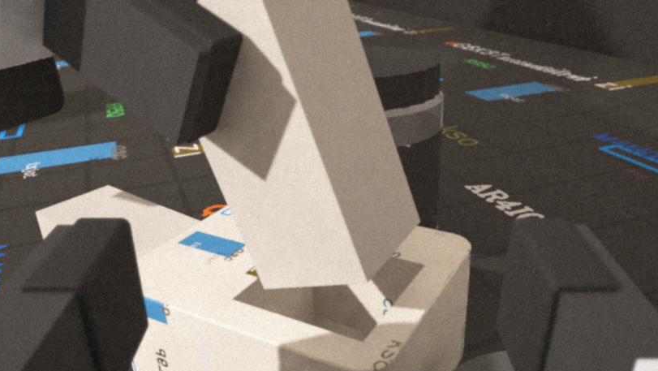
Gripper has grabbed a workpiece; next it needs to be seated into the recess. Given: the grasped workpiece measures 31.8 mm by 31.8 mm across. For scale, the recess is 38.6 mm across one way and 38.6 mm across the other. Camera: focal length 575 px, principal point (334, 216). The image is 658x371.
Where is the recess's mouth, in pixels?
(332, 281)

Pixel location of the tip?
(343, 254)

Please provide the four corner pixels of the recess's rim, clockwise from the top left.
(231, 299), (309, 236), (425, 264), (362, 342)

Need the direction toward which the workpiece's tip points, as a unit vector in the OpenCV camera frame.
[0.34, 0.89, 0.29]

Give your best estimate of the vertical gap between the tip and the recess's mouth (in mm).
9 mm

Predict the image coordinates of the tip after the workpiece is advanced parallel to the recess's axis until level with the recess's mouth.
(344, 284)

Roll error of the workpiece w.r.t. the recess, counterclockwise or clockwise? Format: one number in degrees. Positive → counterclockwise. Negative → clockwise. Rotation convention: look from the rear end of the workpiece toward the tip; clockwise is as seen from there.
0

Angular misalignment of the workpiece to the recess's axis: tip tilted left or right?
right

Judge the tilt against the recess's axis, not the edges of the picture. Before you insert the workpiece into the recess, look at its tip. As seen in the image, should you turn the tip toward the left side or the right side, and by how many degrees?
The left side, 18 degrees

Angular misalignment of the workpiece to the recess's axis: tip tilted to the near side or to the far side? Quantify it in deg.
near side, 8 deg

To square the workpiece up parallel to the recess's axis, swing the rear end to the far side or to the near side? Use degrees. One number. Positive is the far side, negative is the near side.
-8

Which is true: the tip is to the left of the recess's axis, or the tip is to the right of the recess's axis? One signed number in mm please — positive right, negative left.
3

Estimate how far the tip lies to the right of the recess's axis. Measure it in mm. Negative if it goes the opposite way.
3

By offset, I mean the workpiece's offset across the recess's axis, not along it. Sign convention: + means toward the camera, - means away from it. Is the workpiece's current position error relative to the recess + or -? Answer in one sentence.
The error is +.

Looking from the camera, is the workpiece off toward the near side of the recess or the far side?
Near side

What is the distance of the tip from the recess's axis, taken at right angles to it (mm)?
4 mm
